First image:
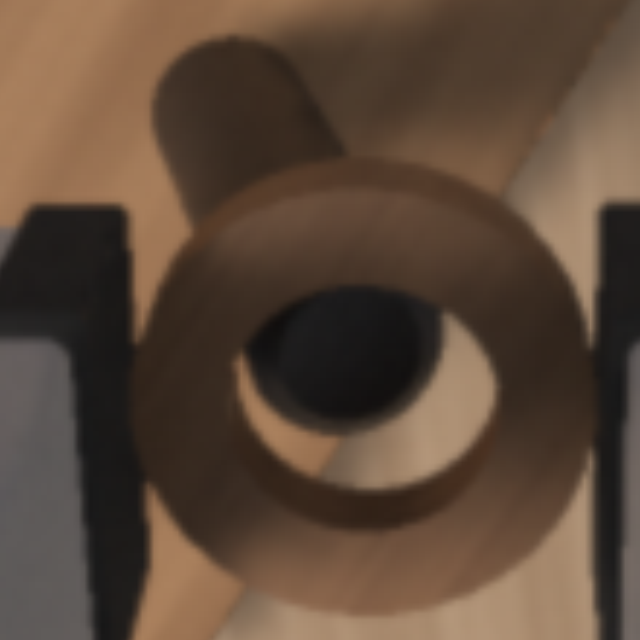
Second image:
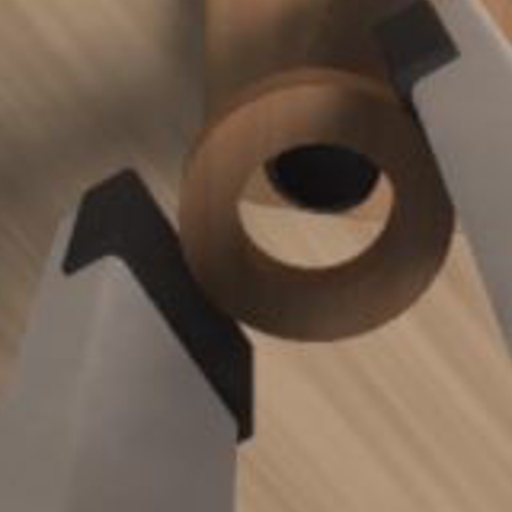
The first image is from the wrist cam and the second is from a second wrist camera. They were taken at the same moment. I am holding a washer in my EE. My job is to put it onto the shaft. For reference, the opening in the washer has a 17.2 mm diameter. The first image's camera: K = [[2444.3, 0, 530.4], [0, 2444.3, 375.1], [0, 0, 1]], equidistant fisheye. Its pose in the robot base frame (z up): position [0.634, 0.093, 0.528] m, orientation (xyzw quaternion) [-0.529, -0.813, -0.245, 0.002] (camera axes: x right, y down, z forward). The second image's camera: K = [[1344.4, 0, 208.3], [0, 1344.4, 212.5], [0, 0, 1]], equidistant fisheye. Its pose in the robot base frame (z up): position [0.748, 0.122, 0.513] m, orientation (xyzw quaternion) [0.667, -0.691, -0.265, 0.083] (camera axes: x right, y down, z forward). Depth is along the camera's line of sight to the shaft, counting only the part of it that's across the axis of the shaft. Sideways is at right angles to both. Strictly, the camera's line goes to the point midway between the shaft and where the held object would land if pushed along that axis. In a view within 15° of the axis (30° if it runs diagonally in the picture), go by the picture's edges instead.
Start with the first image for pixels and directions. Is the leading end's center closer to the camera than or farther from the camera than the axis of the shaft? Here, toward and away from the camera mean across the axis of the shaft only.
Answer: closer
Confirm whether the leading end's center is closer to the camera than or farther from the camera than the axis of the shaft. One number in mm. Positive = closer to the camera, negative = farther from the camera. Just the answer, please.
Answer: 1
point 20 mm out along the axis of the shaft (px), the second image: (284, 258)
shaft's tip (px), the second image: (318, 169)
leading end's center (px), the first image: (367, 370)
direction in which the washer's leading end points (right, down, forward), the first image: [-0.02, -0.40, 0.92]
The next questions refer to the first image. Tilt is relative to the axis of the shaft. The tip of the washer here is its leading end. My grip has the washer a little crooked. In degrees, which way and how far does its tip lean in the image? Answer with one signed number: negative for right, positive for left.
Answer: -13°
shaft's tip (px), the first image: (351, 354)
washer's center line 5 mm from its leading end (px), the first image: (363, 401)
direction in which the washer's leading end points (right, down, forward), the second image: [0.02, -0.38, 0.92]
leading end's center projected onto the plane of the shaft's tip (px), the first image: (352, 341)
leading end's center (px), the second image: (314, 196)
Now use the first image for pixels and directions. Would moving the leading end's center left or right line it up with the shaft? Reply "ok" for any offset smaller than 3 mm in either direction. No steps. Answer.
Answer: ok
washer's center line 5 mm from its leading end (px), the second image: (316, 214)
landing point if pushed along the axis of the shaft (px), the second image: (322, 176)
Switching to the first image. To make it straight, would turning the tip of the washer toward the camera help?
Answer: Yes
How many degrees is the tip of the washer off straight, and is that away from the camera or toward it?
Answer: 6°, away from the camera
